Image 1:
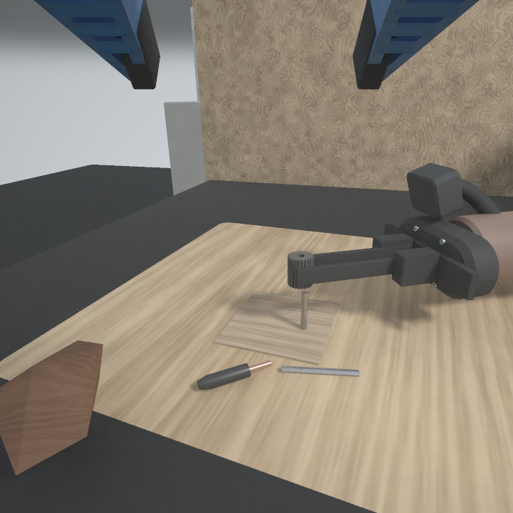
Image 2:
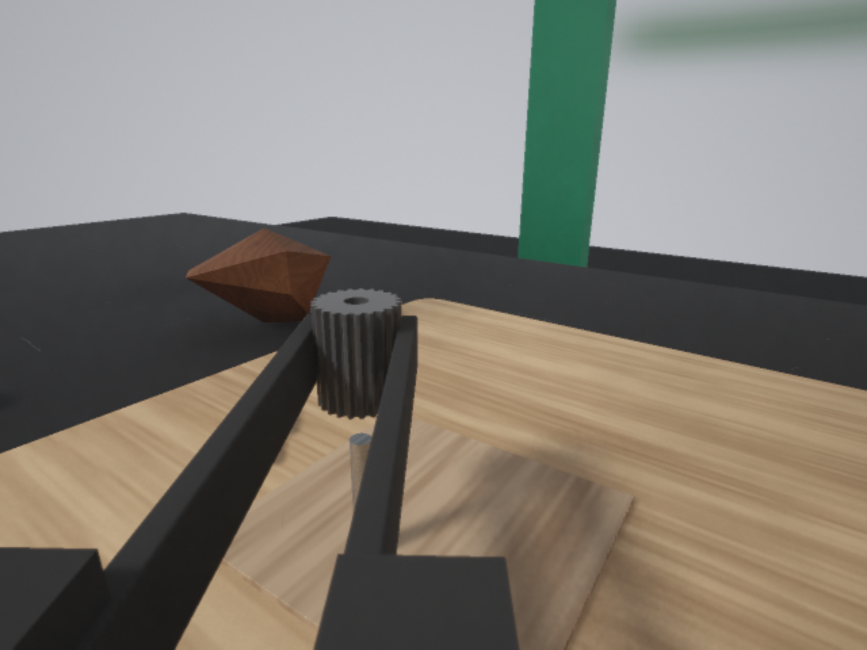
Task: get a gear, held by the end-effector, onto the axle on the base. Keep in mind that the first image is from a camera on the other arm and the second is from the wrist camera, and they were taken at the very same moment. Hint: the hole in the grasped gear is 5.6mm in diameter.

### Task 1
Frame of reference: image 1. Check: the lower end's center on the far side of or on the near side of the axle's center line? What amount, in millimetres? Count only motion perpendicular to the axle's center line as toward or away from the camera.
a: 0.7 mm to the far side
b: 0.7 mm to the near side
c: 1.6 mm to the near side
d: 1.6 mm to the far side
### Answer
c
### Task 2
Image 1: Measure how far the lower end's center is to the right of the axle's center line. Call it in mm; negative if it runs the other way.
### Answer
-3.9
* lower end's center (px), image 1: [300, 283]
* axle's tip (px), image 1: [304, 292]
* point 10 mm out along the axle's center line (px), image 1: [305, 281]
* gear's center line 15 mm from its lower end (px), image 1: [300, 266]
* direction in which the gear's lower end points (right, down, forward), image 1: [0.02, 0.92, 0.39]
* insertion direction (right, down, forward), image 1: [0.02, 0.92, 0.39]
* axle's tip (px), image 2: [360, 438]
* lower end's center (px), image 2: [360, 398]
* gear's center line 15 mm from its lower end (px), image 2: [358, 338]
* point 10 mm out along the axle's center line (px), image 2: [358, 400]
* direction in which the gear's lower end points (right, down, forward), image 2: [-0.01, 0.94, 0.33]
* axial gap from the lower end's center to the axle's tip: 8.4 mm
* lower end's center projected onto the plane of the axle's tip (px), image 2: [362, 429]
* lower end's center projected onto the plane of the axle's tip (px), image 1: [299, 293]
